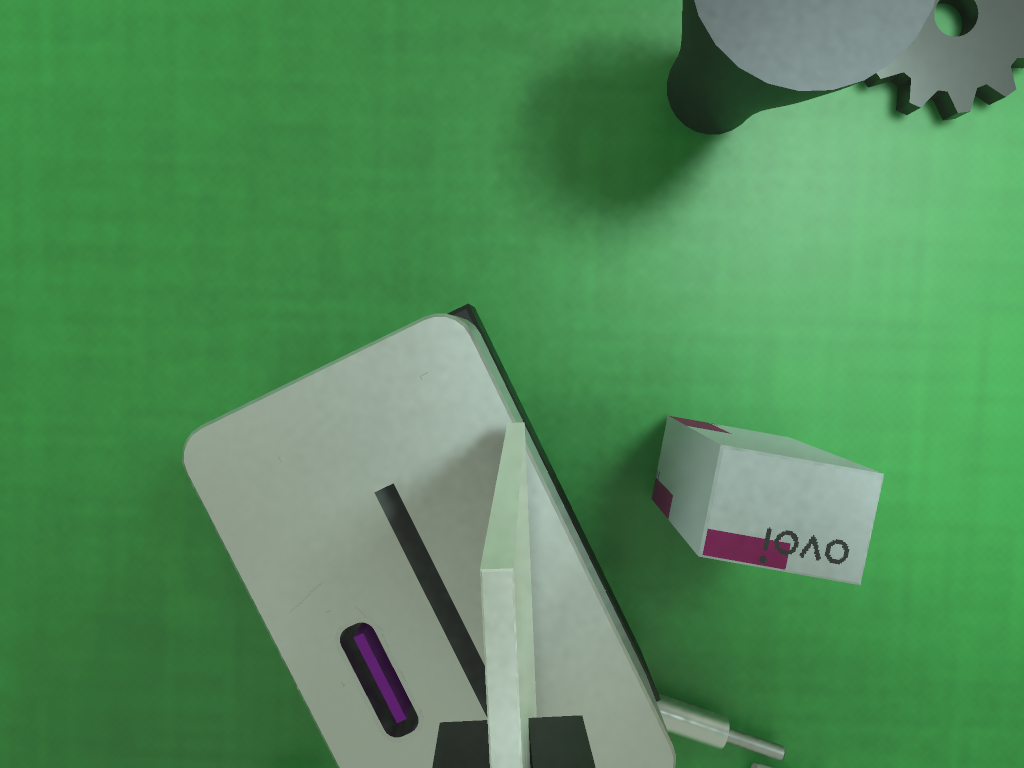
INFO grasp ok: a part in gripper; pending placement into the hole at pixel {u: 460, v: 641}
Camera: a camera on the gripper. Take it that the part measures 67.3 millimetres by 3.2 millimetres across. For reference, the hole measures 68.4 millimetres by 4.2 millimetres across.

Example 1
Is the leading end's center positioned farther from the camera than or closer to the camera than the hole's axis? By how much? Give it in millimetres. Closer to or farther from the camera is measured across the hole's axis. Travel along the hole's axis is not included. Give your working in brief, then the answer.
Leading end at (523, 596), hole at (460, 641)
Gap along the axis ≈ 5.1 mm
Pushed straight in, it lands at (523, 587)
Its miss has a component of 59.1 px closer to the camera
Scale that way ≈ 4.95 px/mm
Offset = 59.1 / 4.95 = 11.9 mm
Final answer: 11.9 mm closer
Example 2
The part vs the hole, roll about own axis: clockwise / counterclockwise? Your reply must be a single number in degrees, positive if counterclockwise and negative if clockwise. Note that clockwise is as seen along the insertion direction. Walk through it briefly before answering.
Across its leading end, its midline runs from (515, 596) to (531, 596)
Matched to the hole, that would run from (515, 599) to (530, 592)
So it's rolled about 23° clockwise
Final answer: -23
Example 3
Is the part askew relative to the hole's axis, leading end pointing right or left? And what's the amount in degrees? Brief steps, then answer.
Leading end at (523, 596)
50 mm back along its center line: (517, 760)
If it were straight, that would be at (527, 731)
The difference has a component of 8.3 px left
At about 7.93 px/mm, that's 8.3 / 7.93 = 1.0 mm
Its back end leans asin(1.0 / 50) = 1° that way, so its leading end points right
Final answer: 1° right
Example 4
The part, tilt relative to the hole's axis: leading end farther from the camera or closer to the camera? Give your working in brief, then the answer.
If it were straight, the part would be seen about 19° from end-on
It's seen about 24° from end-on
Its back end leans 24 - 19 = 5° farther from the camera, so its leading end points closer to the camera
Final answer: Closer
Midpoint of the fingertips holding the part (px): (512, 754)
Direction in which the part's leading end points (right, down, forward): [0.03, -0.14, 0.99]
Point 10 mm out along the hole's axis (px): (457, 663)
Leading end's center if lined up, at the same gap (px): (459, 652)
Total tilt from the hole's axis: 5°
